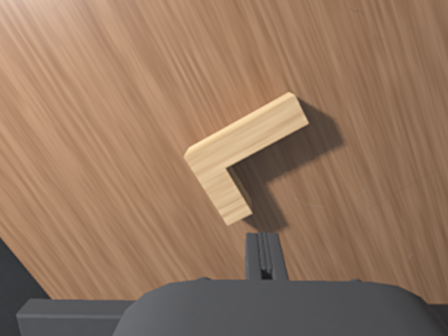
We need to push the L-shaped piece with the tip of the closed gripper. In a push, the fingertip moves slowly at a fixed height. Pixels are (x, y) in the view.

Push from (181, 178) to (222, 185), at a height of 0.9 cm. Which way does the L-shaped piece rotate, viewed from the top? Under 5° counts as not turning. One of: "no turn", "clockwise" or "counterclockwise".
counterclockwise

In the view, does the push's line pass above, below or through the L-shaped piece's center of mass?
Below it

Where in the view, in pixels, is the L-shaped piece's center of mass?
(238, 154)

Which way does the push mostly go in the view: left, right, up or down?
right
